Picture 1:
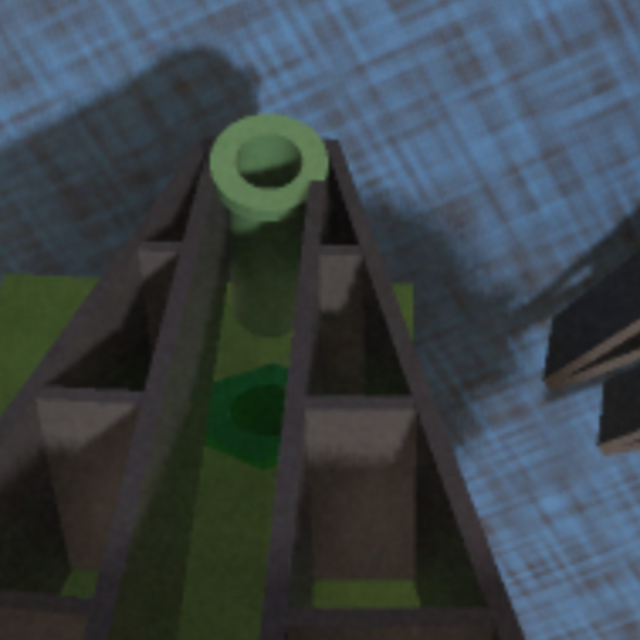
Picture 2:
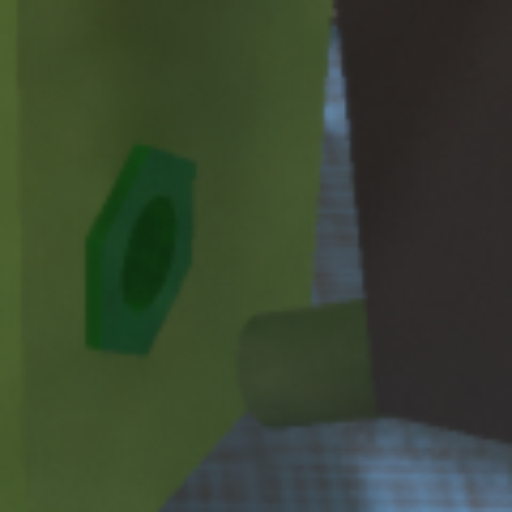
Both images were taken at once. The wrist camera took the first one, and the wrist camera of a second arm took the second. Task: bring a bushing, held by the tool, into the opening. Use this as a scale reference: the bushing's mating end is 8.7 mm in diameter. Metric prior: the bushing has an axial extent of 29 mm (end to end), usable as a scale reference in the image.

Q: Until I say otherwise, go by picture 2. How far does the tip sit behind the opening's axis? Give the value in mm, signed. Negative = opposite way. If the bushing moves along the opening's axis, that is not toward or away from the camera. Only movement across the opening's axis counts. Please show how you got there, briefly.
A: Picture 2: tip at (270, 370), opening at (149, 254)
Picture 1: tip at (270, 304), opening at (268, 410)
Let g be the gap along the axis, d the offset away from picture 2's camera, and s the offset downward in picture 2
s ≈ 6.3 mm
In picture 2 it looks 10.5 mm out along the axis: 0.92 g + 0.38 d - 0.01 s = 10.5
In picture 1 it looks 0.9 mm across the axis (right is positive): -0.79 d + 0.61 s = 0.9
Solving: g = 9.9 mm, d = 3.7 mm
So: 3.7
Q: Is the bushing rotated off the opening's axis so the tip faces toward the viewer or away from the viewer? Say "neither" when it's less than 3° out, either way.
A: Away
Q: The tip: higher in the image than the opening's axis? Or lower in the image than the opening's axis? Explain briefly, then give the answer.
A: Tip at (270, 370), opening at (149, 254)
Gap along the axis ≈ 9.9 mm
Pushed straight in, it lands at (147, 339)
Its miss has a component of 83.5 px toward the bottom of the picture
Scale that way ≈ 13.26 px/mm
Offset = 83.5 / 13.26 = 6.3 mm
So: Lower
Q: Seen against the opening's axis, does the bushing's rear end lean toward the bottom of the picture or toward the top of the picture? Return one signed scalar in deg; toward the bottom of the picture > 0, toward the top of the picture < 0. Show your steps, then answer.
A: Tip at (270, 370)
10 mm back along its center line: (393, 355)
If it were straight, that would be at (404, 404)
The difference has a component of 44.8 px toward the top of the picture
At about 14.25 px/mm, that's 44.8 / 14.25 = 3.1 mm
Its rear end leans asin(3.1 / 10) = 18° that way, so its tip points toward the bottom of the picture
So: -18
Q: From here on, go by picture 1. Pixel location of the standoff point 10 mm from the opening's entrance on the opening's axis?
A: (264, 342)
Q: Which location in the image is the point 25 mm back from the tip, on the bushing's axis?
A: (269, 184)
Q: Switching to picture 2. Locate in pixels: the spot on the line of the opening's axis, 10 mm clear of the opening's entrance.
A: (277, 283)
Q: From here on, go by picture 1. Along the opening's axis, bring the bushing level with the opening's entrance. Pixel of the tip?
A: (274, 370)
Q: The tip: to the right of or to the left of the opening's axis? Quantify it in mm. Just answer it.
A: Right, 0.9 mm
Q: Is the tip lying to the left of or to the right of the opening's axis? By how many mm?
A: Right, 0.9 mm
